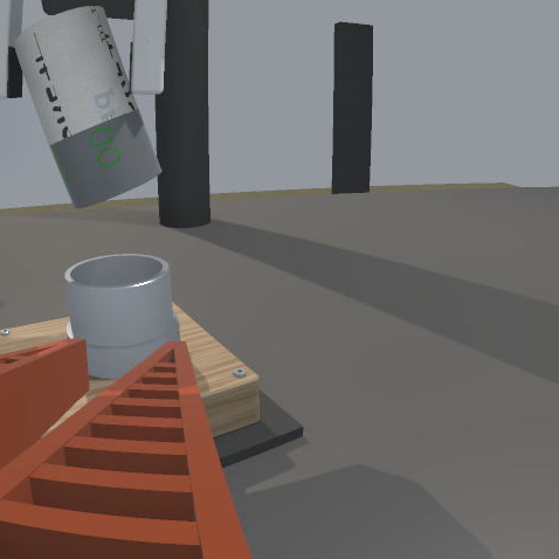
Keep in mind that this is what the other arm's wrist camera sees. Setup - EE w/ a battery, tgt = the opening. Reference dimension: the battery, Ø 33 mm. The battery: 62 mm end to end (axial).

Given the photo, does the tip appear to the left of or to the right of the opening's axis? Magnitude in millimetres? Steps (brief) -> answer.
Tip at (118, 189), opening at (116, 269)
Gap along the axis ≈ 28.6 mm
Pushed straight in, it lands at (124, 268)
Its miss has a component of 7.9 px to the right
Scale that way ≈ 2.74 px/mm
Offset = 7.9 / 2.74 = 2.9 mm
Answer: right, 2.9 mm
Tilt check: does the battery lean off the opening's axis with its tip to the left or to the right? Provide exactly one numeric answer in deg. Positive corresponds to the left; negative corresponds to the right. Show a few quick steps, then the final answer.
Tip at (118, 189)
50 mm back along its center line: (67, 54)
If it were straight, that would be at (114, 43)
The difference has a component of 46.8 px to the left
At about 2.92 px/mm, that's 46.8 / 2.92 = 16.0 mm
Its tail end leans asin(16.0 / 50) = 19° that way, so its tip points to the right
Answer: -19
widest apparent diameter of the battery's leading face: 95 px
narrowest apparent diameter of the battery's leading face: 10 px
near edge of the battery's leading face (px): (118, 195)
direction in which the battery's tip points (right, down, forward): [0.31, 0.90, 0.32]
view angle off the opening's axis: 72°
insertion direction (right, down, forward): [-0.01, 0.96, 0.27]
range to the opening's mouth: 18.0 cm
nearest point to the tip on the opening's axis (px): (110, 190)
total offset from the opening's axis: 2.9 mm
